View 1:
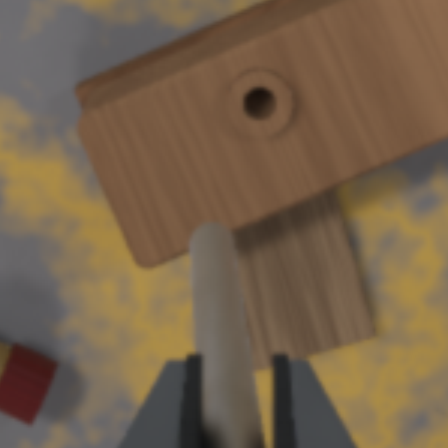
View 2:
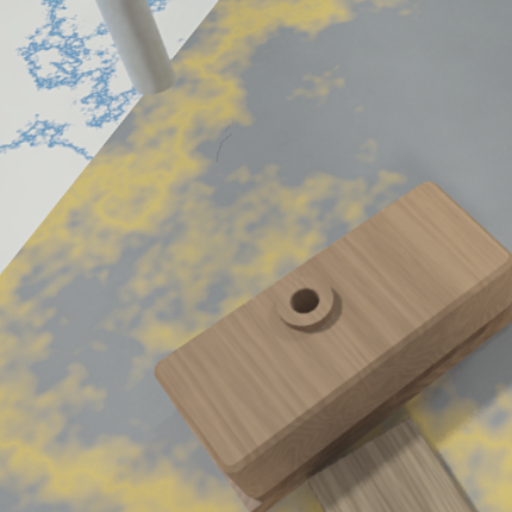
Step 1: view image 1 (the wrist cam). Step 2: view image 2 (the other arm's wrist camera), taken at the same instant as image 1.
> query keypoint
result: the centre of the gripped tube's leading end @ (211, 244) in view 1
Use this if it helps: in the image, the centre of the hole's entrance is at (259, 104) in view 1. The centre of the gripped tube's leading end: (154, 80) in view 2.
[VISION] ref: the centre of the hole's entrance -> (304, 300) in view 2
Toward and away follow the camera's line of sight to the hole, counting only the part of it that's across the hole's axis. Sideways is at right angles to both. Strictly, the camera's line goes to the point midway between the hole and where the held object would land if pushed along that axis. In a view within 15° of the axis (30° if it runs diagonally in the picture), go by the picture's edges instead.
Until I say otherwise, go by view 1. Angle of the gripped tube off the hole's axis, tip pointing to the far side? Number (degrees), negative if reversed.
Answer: 4
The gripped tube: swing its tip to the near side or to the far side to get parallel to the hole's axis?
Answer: Near side
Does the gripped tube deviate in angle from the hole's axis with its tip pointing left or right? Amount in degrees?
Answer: Left, 3 degrees
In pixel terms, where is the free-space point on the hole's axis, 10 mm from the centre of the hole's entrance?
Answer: (260, 116)
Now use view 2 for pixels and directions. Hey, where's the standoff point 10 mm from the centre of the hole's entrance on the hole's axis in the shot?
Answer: (296, 281)
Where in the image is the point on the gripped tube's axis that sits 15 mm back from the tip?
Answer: (123, 5)
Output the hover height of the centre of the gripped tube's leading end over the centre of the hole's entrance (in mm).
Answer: 82.7 mm
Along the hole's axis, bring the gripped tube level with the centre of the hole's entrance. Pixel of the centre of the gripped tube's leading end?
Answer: (270, 309)
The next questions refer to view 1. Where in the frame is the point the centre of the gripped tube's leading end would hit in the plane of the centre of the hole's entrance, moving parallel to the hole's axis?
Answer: (219, 104)
